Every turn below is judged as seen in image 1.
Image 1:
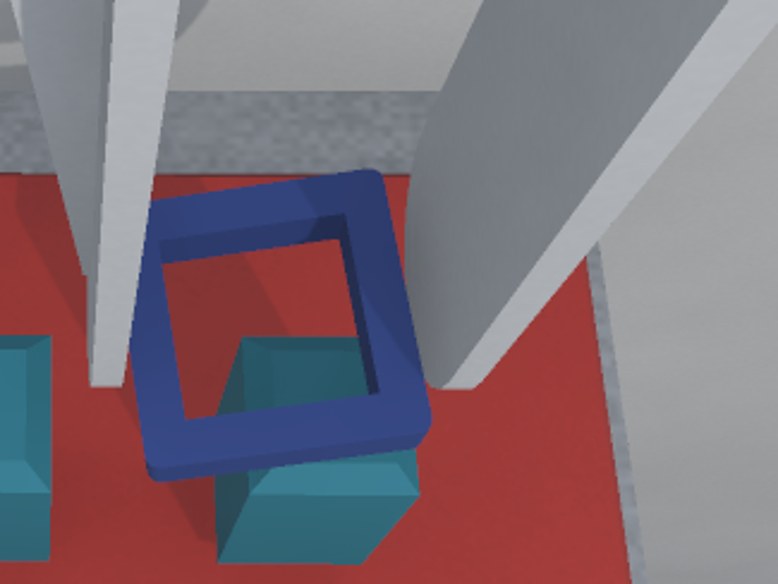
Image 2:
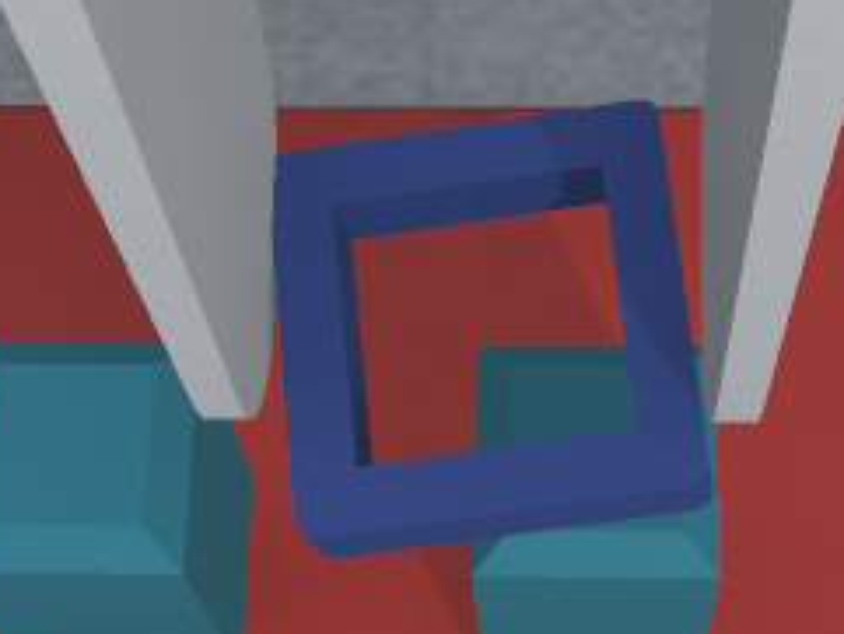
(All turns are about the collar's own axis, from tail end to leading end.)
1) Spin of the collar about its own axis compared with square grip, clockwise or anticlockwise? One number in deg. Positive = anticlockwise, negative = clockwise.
+7
